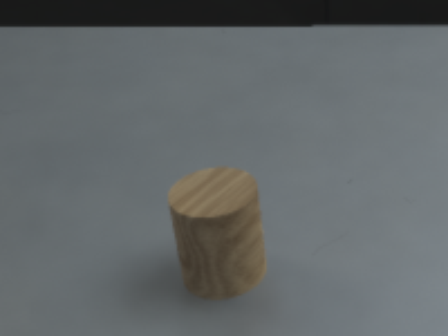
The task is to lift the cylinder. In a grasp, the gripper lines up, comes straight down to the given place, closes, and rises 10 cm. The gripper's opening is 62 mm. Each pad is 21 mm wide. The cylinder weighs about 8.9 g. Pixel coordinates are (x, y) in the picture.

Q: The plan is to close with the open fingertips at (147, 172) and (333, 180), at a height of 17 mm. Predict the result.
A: The fingers miss it, and close on air.
